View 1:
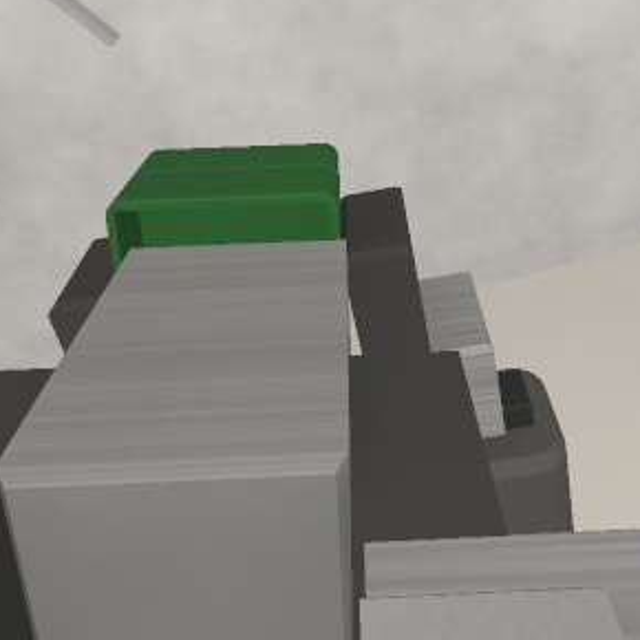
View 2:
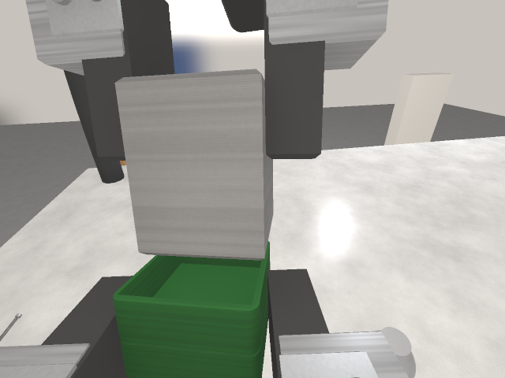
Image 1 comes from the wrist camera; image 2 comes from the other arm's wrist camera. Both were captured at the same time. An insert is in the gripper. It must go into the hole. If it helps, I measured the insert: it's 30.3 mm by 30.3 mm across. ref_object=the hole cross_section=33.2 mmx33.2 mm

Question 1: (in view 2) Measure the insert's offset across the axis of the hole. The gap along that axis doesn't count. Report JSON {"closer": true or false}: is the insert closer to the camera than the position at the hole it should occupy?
{"closer": true}

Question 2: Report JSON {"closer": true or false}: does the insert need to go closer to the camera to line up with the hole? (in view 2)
{"closer": false}

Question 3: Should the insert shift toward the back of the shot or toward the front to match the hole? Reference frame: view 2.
Toward the back

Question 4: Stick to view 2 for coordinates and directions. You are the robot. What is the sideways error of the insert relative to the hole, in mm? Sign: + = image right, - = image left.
+4 mm

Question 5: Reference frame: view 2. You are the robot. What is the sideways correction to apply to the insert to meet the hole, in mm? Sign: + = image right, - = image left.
-4 mm

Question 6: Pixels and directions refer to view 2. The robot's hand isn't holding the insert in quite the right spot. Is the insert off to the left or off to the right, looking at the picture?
It's off to the right.
